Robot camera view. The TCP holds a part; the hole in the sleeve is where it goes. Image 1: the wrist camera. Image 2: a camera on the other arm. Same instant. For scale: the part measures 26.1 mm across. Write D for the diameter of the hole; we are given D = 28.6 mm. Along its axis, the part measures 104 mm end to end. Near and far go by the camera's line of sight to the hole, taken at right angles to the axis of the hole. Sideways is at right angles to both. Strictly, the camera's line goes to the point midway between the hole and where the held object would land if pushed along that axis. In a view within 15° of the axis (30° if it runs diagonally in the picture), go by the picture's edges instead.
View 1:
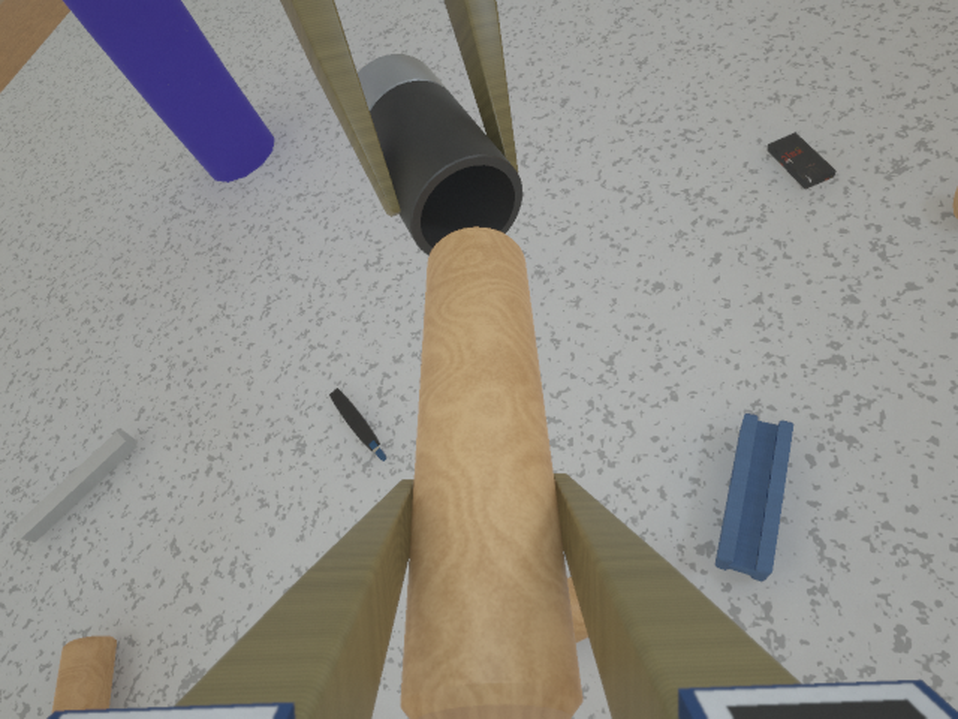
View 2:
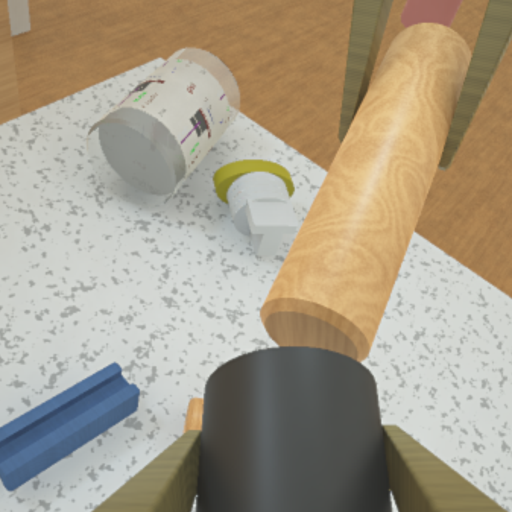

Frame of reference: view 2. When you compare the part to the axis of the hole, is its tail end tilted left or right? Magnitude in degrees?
Right, 23°
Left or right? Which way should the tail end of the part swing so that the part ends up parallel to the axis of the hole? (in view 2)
Left
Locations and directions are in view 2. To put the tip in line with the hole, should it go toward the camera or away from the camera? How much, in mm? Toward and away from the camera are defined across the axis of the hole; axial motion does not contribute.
Toward, 4.8 mm
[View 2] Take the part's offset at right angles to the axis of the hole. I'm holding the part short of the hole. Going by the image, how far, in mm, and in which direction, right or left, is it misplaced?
4.6 mm, right
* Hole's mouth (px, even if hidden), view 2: [290, 392]
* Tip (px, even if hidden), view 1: [476, 264]
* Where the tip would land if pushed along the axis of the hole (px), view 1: [454, 230]
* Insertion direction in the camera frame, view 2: [0.02, 0.82, -0.58]
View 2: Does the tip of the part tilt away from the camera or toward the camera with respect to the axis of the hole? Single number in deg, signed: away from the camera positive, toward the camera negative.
5
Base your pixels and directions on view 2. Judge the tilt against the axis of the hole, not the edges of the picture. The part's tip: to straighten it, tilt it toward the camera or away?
Toward, by 5°.
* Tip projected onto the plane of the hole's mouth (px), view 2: [313, 402]
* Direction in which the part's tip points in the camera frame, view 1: [-0.02, -0.74, 0.68]
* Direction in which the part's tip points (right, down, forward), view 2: [-0.37, 0.81, -0.45]
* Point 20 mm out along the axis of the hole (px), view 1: [500, 257]
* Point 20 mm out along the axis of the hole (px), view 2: [288, 312]
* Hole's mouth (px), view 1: [468, 212]
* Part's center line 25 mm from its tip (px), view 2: [346, 256]
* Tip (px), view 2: [310, 341]
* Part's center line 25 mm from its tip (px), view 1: [478, 330]
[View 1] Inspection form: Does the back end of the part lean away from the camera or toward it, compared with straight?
The back end leans 15° toward the camera.
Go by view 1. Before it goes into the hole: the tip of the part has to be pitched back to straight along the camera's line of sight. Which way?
Toward the lens
